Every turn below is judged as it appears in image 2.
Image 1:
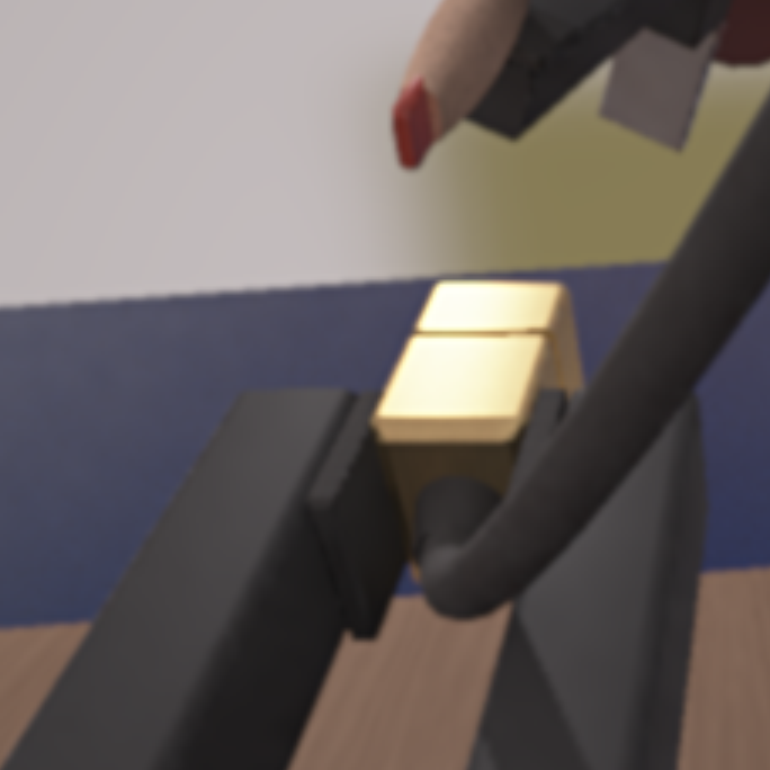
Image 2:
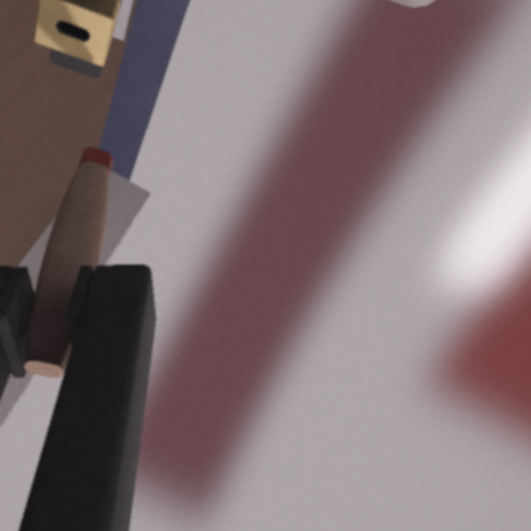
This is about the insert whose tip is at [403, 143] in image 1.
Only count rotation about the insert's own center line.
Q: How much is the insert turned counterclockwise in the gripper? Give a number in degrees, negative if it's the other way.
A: -19
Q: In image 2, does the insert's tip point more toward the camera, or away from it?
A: away
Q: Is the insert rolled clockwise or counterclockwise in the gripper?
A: clockwise
